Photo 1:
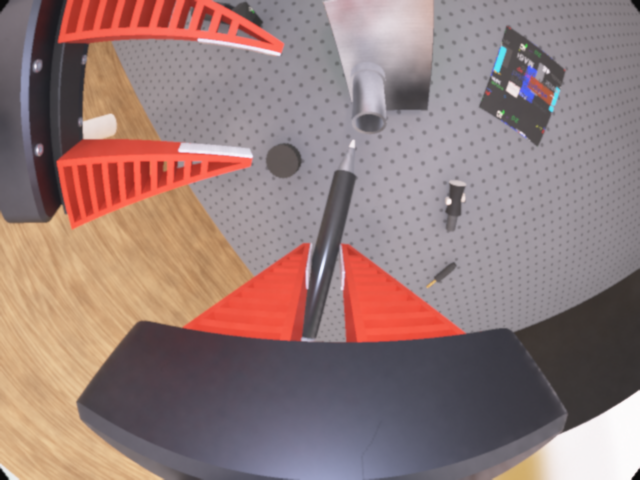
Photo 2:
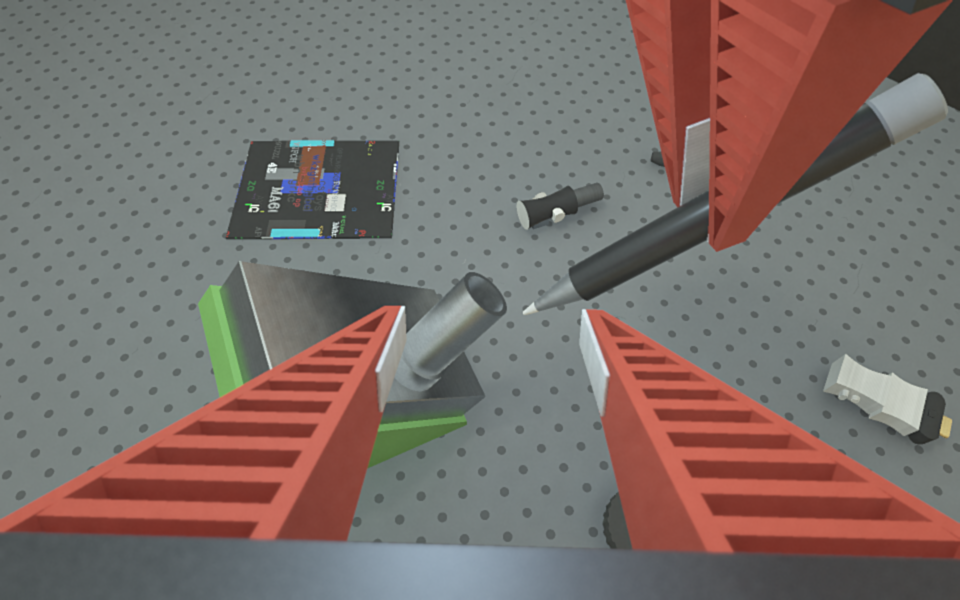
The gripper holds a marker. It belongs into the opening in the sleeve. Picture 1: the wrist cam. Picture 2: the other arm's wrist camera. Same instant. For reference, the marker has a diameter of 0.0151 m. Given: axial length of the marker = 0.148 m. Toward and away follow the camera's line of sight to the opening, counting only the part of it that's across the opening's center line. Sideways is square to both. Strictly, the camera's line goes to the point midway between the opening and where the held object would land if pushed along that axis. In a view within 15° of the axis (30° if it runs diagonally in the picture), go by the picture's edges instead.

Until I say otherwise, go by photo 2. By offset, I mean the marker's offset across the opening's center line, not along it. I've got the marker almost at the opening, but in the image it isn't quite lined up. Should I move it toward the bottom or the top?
top

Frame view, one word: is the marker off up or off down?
down

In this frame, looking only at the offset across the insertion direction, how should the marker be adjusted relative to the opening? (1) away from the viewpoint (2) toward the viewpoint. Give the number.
2

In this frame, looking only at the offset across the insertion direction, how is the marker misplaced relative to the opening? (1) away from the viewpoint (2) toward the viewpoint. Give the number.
1

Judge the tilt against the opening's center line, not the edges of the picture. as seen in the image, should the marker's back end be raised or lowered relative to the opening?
it should be raised.

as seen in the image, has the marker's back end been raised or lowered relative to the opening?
it's been lowered.

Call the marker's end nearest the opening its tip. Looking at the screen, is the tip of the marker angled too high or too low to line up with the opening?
Too high
